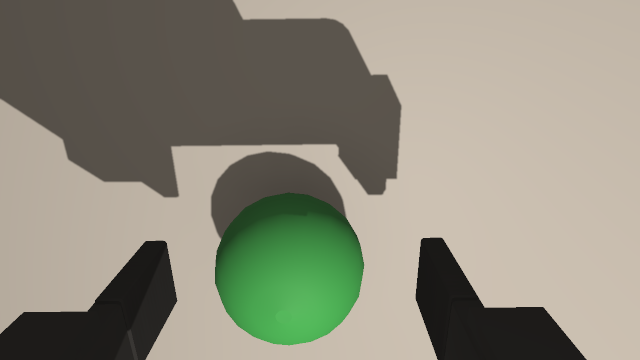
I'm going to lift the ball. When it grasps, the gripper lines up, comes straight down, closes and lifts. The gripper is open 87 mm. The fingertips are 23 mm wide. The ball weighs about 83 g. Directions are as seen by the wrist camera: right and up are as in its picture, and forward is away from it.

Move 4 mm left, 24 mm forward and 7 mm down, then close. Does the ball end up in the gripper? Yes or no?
Yes

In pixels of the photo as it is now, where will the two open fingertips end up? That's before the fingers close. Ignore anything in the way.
(185, 273) and (392, 271)
